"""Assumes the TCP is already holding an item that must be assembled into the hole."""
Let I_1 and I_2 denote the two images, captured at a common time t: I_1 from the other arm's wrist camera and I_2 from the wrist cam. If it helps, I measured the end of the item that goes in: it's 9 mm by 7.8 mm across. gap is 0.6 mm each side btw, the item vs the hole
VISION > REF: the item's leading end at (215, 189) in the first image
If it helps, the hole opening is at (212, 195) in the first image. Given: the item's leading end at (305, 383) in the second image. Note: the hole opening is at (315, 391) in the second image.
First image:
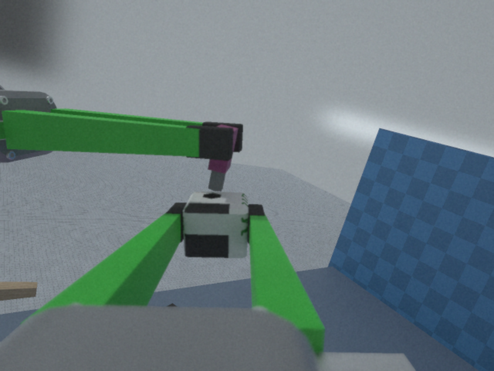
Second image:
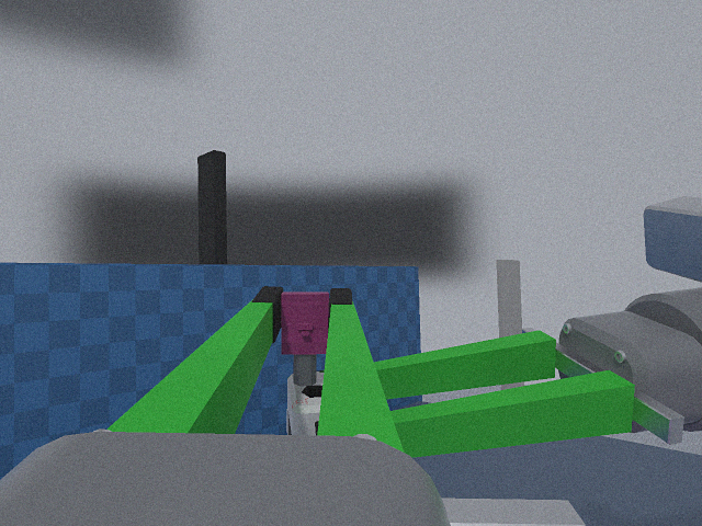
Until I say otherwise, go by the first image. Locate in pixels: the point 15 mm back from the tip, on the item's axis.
(220, 163)
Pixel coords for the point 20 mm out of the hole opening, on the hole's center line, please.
(212, 160)
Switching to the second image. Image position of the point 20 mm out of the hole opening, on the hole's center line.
(316, 342)
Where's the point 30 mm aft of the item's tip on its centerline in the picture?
(305, 307)
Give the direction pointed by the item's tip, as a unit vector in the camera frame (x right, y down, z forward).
[0.00, 1.00, 0.01]
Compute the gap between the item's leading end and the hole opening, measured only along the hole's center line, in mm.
2.8 mm
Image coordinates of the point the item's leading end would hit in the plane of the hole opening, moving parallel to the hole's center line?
(304, 390)
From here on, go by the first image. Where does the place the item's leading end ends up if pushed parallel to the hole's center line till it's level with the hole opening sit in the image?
(215, 193)
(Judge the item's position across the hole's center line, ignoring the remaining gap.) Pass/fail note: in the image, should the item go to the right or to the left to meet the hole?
To the left
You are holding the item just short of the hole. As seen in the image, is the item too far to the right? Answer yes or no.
Yes
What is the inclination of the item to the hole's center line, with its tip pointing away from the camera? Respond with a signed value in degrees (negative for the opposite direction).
1
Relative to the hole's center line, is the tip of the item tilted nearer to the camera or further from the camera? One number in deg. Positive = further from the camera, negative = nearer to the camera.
1
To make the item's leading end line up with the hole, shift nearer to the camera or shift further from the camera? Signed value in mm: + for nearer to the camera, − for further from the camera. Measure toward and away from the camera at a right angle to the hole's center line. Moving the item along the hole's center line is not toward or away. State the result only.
3.9
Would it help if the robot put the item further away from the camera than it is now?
No
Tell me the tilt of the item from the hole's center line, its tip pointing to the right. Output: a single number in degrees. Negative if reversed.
-11
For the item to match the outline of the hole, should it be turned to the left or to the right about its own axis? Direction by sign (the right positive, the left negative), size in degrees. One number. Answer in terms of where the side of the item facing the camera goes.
6
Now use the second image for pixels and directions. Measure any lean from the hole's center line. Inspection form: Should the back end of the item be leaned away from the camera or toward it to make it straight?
The back end should be leaned 11° toward the camera.
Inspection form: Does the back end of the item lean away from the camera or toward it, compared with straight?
The back end leans 11° away from the camera.
